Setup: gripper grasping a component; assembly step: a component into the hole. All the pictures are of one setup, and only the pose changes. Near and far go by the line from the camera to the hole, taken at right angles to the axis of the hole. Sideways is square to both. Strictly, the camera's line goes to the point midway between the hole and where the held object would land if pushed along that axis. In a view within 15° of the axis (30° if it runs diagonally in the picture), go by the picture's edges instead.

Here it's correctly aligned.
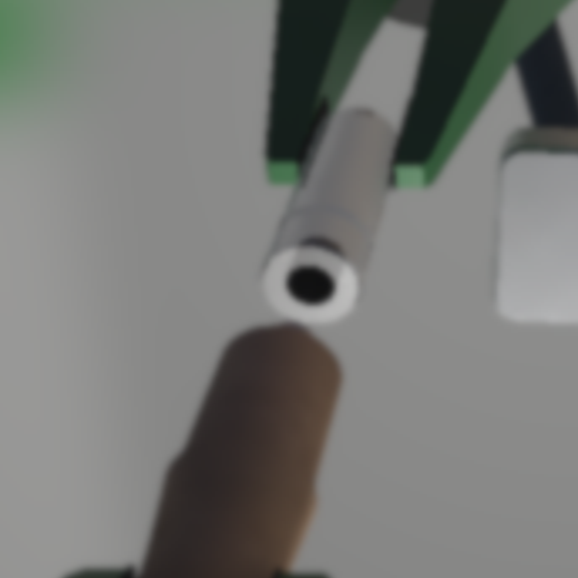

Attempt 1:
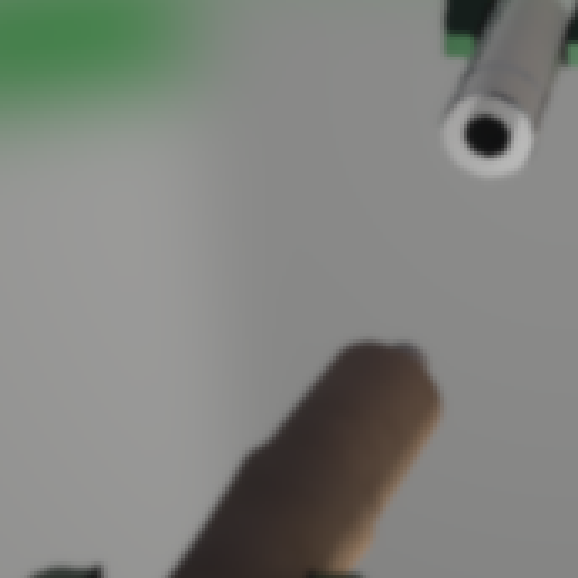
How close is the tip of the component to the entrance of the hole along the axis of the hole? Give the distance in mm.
23.8 mm

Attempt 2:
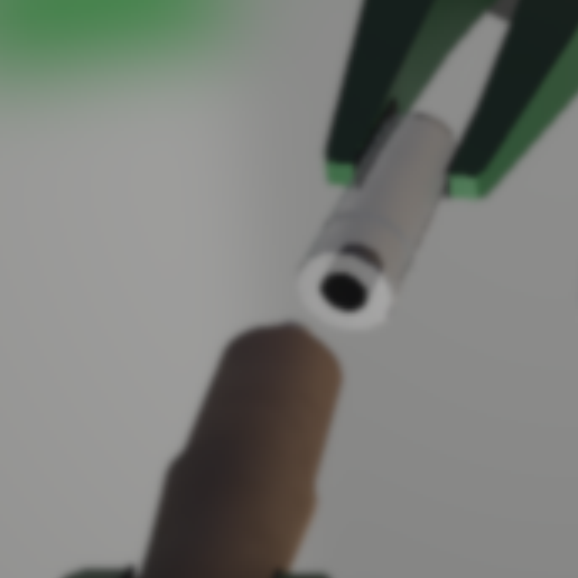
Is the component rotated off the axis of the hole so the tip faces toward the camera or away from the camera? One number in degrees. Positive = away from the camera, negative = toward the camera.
+4
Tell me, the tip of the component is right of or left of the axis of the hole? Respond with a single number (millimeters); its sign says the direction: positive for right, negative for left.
-2.6
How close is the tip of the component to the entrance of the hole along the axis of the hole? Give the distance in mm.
9.3 mm

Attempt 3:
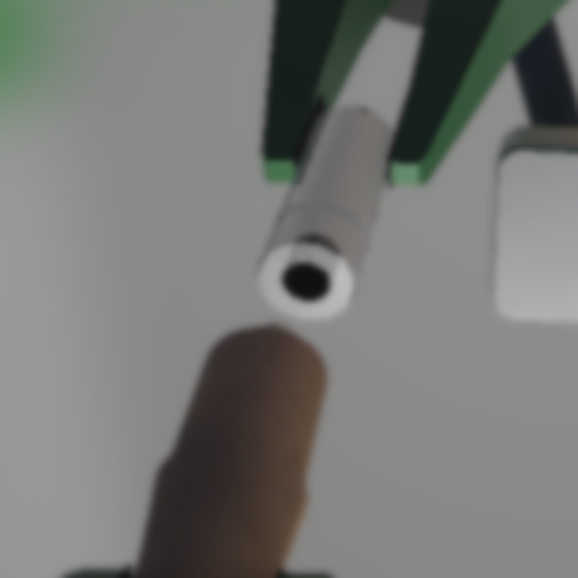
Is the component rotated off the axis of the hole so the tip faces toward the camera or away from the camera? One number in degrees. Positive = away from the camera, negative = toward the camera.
+1
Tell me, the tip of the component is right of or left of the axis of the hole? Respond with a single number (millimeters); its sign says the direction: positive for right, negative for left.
-1.0
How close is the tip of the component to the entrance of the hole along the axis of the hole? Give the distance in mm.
10.5 mm

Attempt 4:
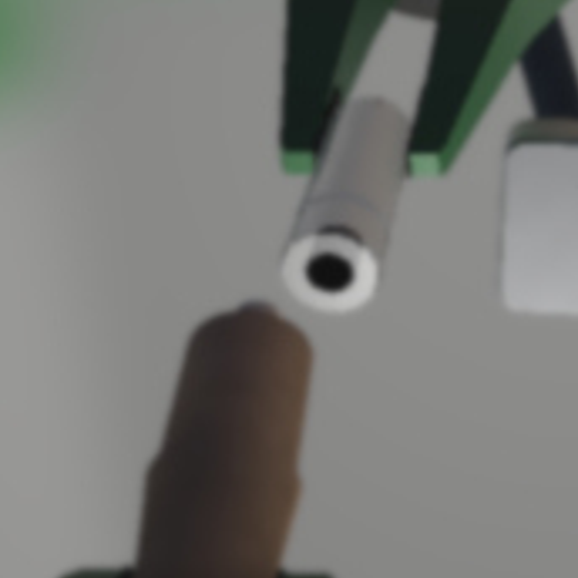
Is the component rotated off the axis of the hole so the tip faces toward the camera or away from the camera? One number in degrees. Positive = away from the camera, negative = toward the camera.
-3
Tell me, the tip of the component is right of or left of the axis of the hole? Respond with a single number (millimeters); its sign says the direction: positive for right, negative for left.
-6.1
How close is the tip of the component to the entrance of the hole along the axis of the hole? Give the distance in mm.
10.7 mm

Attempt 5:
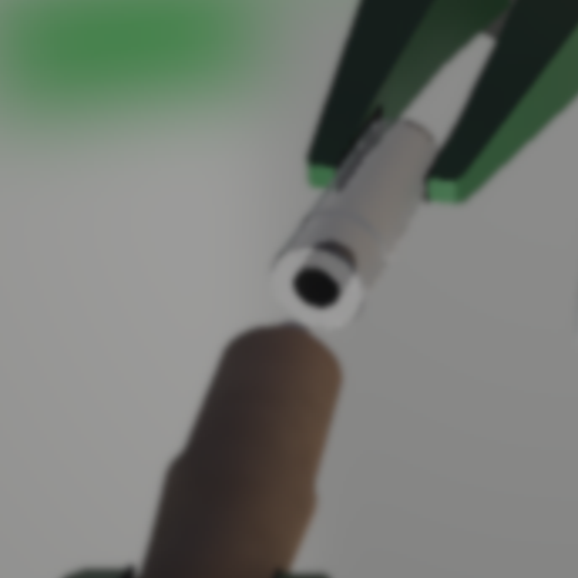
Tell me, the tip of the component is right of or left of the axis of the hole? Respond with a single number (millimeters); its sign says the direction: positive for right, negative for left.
+0.8
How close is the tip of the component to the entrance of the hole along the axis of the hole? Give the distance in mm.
10.1 mm

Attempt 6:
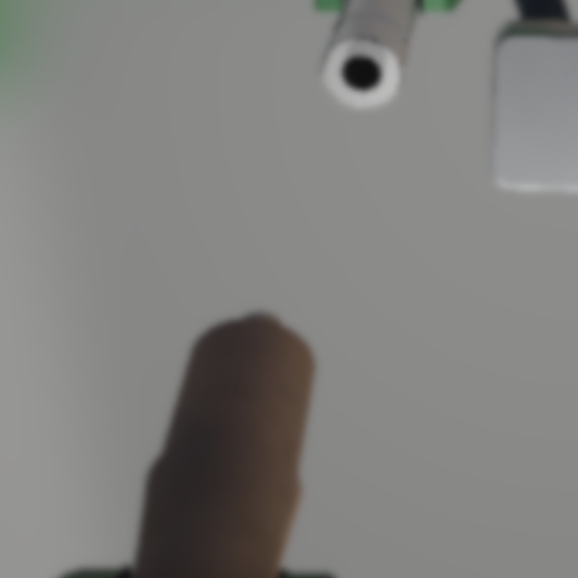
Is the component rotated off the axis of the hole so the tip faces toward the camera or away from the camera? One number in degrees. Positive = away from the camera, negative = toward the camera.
-1
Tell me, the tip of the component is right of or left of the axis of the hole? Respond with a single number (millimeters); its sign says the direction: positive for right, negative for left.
-2.7
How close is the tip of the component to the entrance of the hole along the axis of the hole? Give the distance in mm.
51.2 mm

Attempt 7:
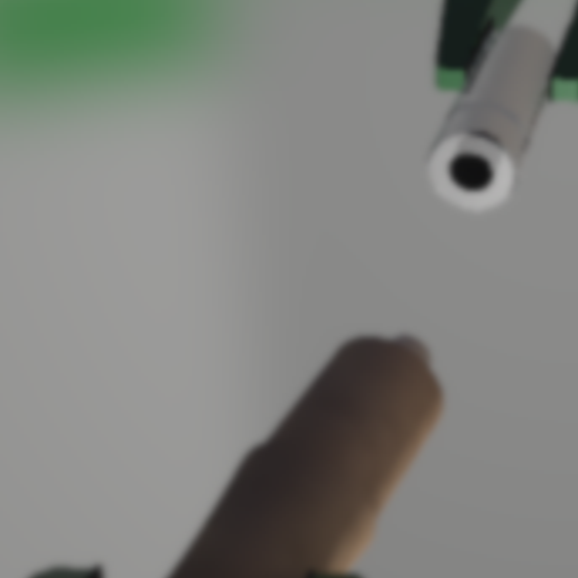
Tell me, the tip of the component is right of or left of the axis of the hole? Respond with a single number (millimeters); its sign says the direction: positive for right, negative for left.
+1.8
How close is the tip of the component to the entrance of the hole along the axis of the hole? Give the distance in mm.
29.6 mm
